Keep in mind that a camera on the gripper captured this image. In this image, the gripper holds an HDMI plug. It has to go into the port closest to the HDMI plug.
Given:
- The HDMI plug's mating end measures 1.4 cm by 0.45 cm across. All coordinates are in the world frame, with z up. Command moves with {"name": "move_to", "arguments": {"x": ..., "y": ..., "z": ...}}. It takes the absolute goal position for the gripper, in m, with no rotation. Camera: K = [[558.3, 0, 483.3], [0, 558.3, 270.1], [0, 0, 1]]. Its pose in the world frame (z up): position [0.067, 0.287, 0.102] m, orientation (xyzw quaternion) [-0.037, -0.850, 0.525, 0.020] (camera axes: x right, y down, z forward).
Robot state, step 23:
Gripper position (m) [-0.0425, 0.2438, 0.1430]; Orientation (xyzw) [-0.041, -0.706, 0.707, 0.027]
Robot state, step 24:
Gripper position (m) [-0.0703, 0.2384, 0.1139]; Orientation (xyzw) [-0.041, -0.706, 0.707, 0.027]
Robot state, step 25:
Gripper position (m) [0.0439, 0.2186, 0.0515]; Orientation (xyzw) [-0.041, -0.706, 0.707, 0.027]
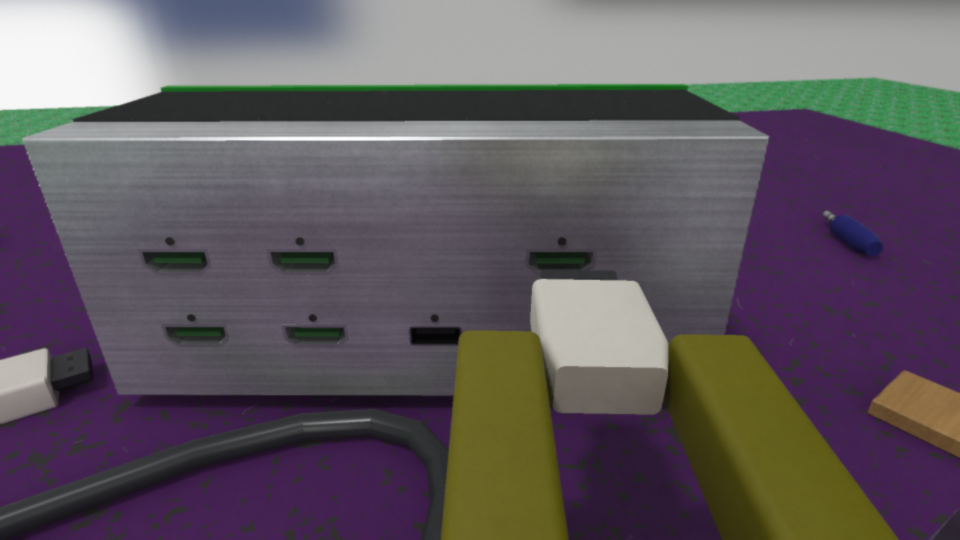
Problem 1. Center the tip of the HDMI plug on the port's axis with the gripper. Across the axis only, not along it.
{"name": "move_to", "arguments": {"x": 0.0442, "y": 0.2186, "z": 0.0449}}

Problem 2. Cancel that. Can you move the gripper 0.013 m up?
{"name": "move_to", "arguments": {"x": 0.0439, "y": 0.2186, "z": 0.0645}}
